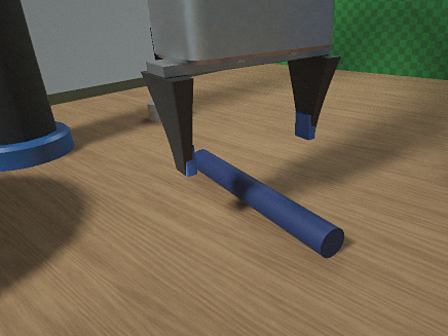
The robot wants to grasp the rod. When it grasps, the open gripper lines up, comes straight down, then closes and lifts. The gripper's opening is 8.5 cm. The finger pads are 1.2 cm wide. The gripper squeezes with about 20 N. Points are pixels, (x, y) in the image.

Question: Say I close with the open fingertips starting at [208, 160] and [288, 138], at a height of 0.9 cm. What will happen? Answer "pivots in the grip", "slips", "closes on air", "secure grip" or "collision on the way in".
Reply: collision on the way in
